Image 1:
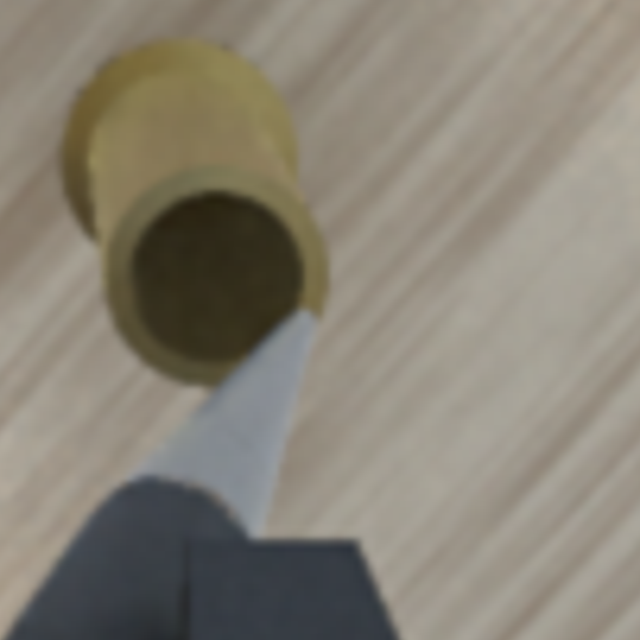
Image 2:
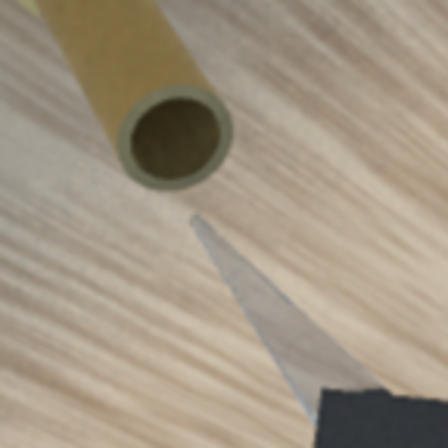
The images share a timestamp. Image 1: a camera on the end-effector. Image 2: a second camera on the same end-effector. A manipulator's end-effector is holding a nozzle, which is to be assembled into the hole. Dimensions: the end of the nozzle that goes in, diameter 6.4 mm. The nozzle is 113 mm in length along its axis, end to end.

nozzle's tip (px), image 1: (303,322)
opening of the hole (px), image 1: (216,277)
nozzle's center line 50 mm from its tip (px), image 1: (135,610)
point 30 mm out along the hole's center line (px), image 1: (254,399)
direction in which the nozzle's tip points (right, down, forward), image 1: [0.20, -0.27, 0.94]
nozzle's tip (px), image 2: (195,220)
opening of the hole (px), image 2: (175,139)
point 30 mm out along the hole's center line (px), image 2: (276,308)
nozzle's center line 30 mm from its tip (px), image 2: (300,347)
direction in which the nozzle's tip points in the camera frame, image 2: [-0.41, -0.45, 0.79]
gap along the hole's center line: 9 mm
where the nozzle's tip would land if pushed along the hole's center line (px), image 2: (168,174)
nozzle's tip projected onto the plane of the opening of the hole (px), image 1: (289,290)
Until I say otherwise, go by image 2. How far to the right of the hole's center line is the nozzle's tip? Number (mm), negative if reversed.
-2
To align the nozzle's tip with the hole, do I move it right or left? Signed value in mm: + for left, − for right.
-2
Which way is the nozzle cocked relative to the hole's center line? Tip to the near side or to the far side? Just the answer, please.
far side
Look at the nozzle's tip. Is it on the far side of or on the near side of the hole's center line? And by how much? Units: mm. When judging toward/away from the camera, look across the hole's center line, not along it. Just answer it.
far side, 3 mm
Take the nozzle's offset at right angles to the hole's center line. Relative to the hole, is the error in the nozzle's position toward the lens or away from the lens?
Away from the lens
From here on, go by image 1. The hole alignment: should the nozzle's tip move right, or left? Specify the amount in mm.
left, 4 mm
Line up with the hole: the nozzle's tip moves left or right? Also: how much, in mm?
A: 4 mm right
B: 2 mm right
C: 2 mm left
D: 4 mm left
D
